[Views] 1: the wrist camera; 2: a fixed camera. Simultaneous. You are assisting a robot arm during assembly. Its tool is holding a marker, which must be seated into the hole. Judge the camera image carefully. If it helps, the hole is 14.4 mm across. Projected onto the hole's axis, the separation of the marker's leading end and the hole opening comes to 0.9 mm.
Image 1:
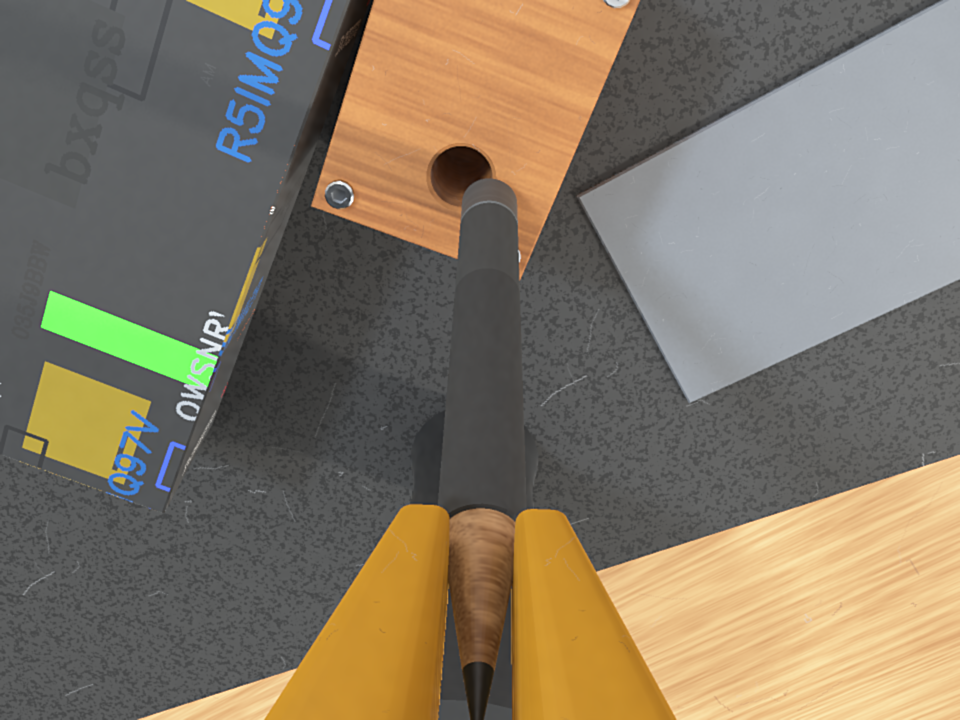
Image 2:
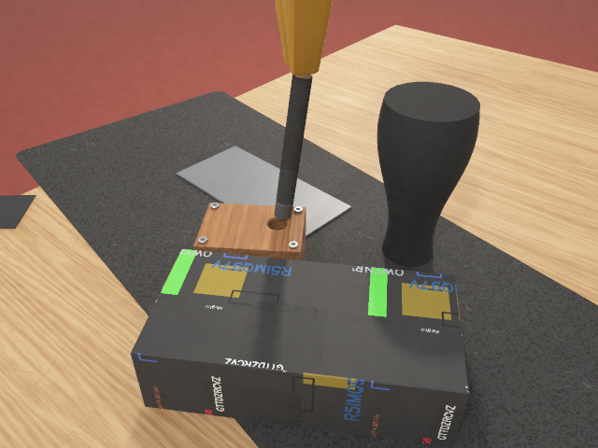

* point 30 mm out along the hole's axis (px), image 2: [276, 188]
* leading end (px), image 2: [282, 216]
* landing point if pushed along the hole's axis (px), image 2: [282, 216]

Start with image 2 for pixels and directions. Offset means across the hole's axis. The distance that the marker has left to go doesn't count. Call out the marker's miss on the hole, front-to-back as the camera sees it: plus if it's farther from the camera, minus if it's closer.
+7.7 mm

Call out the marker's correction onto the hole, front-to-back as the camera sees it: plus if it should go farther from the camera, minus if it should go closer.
-7.7 mm
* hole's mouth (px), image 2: [277, 223]
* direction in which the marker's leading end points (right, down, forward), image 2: [-0.13, 0.82, 0.56]
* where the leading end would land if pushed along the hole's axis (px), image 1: [489, 201]
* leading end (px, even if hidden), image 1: [489, 202]
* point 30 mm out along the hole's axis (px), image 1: [454, 219]
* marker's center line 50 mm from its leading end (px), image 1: [486, 317]

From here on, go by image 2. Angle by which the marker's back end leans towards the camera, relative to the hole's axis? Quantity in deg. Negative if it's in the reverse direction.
-2.2

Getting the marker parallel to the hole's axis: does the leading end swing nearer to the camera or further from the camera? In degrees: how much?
further, 2.2°

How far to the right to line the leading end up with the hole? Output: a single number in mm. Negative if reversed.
-3.8
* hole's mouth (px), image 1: [461, 177]

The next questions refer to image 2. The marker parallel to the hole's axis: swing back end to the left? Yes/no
yes

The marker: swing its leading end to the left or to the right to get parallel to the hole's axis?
right

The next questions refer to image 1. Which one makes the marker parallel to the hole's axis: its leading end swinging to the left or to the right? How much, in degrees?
right, 1.1°

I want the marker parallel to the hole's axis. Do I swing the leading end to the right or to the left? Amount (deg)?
right, 1.1°
